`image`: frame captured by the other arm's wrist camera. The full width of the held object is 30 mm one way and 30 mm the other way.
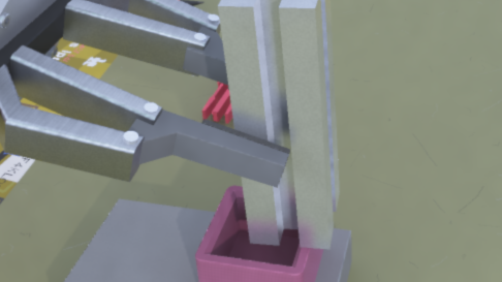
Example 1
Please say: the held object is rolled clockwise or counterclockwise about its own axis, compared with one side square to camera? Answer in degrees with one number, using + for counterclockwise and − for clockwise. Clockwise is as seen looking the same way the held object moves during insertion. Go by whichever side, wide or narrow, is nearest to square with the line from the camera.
-14
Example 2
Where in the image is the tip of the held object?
(296, 216)
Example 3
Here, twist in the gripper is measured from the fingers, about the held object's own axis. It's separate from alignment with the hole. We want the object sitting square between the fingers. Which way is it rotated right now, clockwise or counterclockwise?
Right now it's rotated counterclockwise, by 4°.
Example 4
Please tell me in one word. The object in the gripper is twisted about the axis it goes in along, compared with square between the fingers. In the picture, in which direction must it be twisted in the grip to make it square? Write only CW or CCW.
CW
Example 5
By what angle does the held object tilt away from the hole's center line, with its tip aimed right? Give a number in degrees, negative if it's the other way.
+1
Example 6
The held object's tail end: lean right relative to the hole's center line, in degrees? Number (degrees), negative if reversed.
-1
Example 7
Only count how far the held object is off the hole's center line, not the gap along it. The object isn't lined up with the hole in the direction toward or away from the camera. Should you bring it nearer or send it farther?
Nearer
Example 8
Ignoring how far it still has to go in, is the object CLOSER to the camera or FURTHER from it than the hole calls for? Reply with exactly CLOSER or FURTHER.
FURTHER
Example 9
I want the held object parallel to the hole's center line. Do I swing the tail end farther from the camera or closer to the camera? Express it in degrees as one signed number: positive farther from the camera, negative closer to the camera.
+1
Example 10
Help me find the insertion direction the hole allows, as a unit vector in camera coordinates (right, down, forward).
[0.03, 0.89, 0.46]
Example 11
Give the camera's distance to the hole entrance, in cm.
28.3 cm
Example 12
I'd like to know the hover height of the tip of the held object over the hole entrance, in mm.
0.8 mm
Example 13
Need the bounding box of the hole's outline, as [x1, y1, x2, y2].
[209, 193, 311, 263]
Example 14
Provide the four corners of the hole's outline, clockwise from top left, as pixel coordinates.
(236, 193), (311, 203), (291, 263), (209, 251)
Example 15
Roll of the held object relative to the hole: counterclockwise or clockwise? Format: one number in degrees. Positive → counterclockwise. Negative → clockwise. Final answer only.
+4
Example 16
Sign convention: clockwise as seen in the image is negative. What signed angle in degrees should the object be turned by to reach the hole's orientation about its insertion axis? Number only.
-4
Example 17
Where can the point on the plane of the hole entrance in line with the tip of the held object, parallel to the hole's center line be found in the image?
(296, 218)
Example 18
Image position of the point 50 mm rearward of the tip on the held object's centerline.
(287, 112)
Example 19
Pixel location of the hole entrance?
(262, 226)
